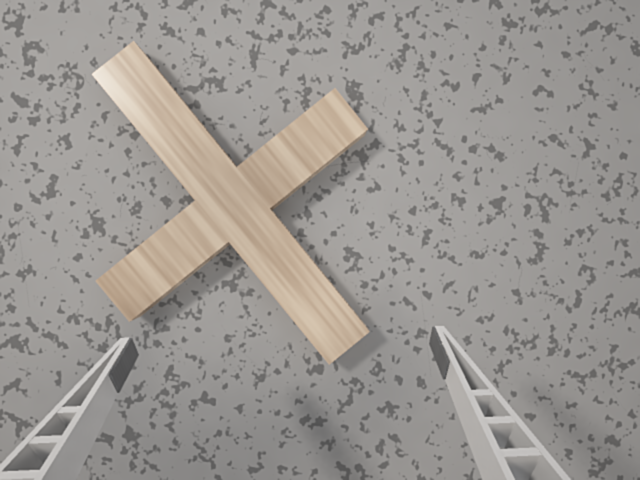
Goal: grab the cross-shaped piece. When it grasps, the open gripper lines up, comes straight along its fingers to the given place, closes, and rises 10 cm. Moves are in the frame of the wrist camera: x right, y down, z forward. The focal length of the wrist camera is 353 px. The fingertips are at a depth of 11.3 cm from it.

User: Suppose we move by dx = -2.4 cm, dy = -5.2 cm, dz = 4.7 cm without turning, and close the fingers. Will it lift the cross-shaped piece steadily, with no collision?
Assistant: Yes

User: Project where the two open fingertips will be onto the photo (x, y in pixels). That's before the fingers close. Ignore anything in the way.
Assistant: [136, 199] and [344, 193]

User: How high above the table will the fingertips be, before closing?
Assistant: 0.6 cm
